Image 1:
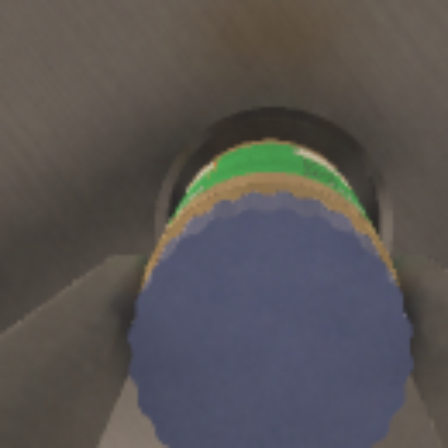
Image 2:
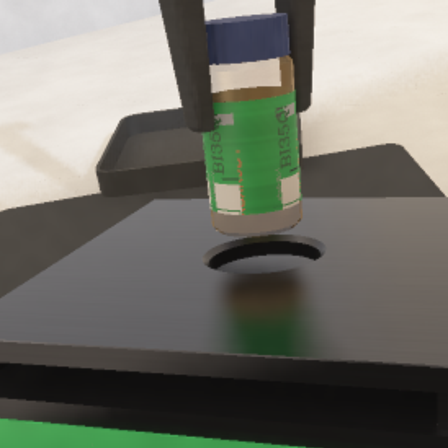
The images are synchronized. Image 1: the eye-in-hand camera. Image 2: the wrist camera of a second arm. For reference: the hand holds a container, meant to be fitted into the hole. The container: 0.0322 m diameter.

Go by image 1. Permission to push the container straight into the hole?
Yes. It's lined up and straight, so push it straight in.
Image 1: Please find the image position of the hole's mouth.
(273, 226)
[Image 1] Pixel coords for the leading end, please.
(269, 229)
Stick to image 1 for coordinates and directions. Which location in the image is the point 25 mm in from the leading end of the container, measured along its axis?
(269, 260)
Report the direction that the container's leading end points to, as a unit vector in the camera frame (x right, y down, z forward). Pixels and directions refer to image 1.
[0.00, 0.01, 1.00]
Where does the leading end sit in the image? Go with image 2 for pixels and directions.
(257, 225)
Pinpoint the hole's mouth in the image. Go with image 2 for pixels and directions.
(263, 253)
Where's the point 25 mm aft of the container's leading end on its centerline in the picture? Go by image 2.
(251, 154)
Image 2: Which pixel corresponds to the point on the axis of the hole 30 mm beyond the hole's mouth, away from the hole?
(256, 169)
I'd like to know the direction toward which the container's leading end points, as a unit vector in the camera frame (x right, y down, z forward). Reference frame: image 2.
[0.10, 0.89, 0.44]
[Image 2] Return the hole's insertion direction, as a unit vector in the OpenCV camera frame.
[0.10, 0.89, 0.44]
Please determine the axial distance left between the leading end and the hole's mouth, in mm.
10.1
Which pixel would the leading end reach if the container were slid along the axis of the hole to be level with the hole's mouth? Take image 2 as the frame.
(260, 252)
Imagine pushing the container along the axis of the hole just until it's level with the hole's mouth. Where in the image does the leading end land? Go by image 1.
(269, 219)
